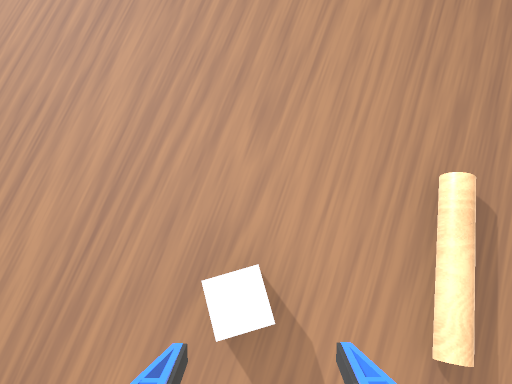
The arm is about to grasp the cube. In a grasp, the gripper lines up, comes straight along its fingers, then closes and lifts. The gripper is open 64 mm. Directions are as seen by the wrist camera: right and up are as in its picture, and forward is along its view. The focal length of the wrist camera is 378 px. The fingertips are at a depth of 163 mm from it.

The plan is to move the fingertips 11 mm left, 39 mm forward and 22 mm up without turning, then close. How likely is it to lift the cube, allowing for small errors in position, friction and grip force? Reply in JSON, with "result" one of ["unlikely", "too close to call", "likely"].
{"result": "likely"}

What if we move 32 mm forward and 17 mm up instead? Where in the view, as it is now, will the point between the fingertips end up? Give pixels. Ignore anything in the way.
(260, 293)

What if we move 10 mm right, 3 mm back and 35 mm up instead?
(285, 273)

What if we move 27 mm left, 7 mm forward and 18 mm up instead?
(202, 305)

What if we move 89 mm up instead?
(261, 146)

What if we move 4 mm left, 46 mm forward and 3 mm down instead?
(252, 323)

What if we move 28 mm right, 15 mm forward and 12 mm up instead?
(320, 312)
